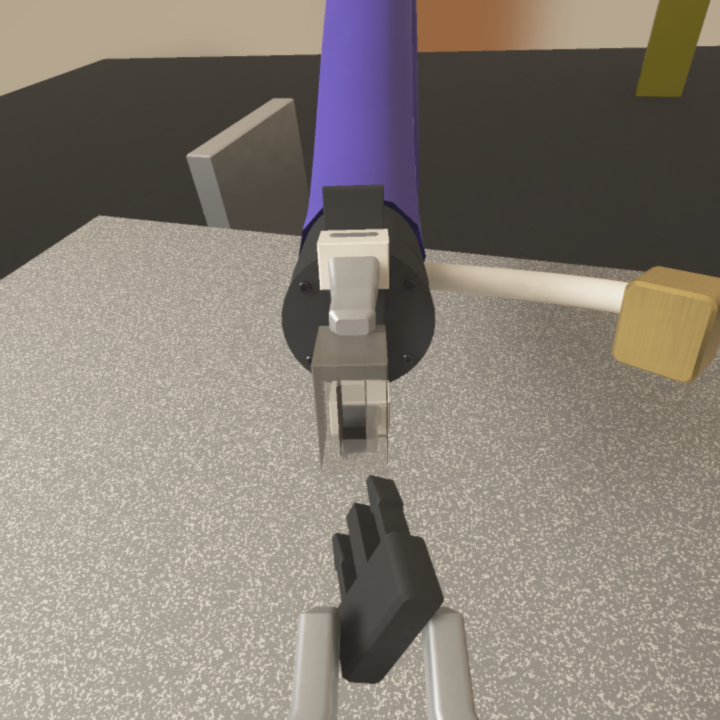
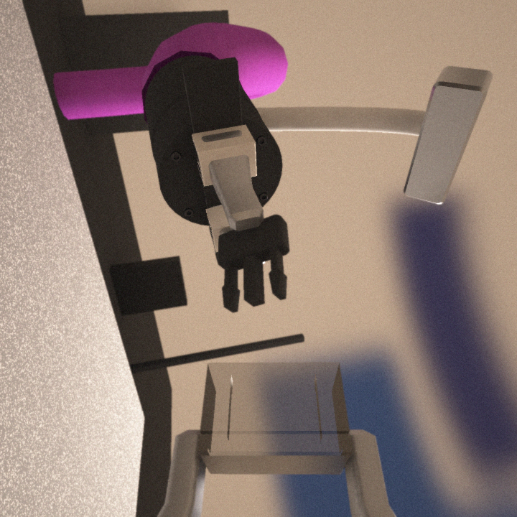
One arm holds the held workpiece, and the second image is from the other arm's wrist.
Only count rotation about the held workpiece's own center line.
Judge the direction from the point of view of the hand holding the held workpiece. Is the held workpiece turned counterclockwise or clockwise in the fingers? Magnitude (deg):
27° clockwise
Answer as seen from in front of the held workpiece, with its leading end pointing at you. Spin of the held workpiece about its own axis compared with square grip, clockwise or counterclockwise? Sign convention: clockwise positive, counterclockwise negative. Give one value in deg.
-27
